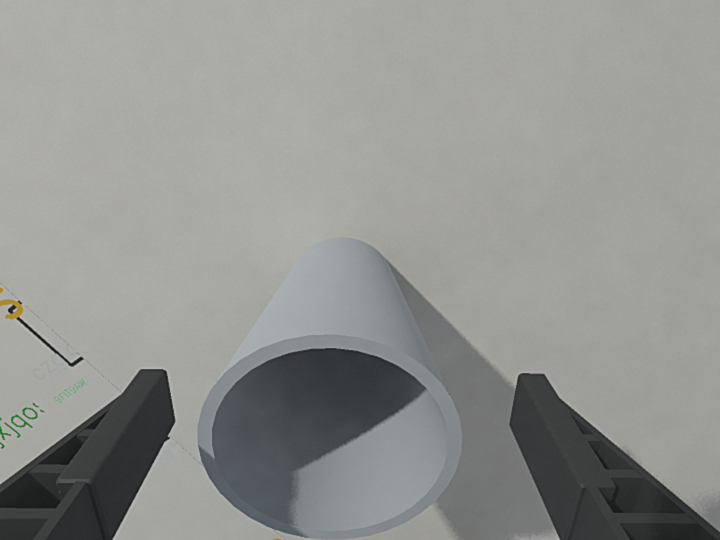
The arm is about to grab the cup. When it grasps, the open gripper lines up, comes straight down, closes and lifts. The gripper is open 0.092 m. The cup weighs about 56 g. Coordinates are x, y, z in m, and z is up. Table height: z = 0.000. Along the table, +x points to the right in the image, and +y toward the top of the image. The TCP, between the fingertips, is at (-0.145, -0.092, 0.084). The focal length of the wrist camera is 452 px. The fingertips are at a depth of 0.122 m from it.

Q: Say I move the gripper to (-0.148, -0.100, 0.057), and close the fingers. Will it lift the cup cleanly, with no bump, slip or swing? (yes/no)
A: yes
